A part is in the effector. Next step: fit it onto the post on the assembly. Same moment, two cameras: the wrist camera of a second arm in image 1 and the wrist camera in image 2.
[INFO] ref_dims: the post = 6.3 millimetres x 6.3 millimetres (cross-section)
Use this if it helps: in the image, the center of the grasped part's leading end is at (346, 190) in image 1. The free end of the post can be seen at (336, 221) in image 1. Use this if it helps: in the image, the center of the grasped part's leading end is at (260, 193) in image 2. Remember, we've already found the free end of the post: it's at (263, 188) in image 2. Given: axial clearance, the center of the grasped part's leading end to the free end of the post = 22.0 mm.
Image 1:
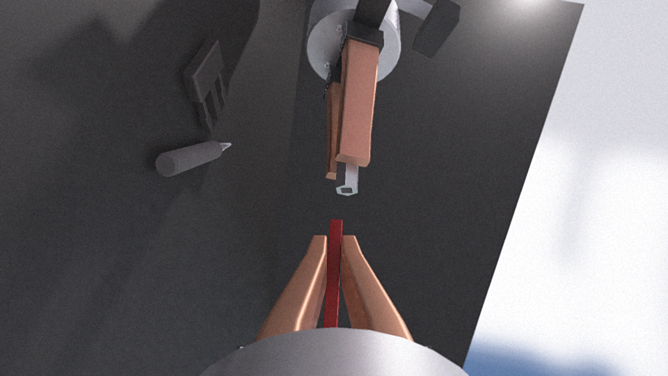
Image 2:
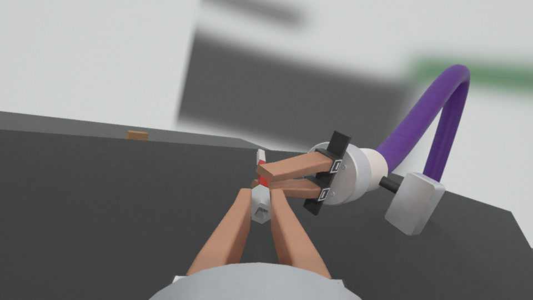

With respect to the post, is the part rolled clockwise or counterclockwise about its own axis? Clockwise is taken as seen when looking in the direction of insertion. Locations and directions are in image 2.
clockwise

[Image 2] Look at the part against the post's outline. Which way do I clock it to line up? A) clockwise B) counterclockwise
B

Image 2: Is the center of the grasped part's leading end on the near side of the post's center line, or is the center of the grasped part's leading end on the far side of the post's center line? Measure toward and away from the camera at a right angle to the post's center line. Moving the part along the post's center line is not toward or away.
near side

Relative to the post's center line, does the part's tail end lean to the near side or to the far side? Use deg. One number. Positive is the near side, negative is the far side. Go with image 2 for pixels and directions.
0.0
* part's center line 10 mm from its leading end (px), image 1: (347, 175)
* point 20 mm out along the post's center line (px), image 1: (338, 189)
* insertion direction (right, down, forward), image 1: [-0.06, 0.88, -0.48]
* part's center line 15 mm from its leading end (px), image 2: (260, 202)
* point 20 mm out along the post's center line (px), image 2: (263, 199)
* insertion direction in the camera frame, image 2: [-0.04, -0.25, 0.97]
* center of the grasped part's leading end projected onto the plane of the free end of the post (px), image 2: (260, 182)
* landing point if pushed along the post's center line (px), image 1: (345, 225)
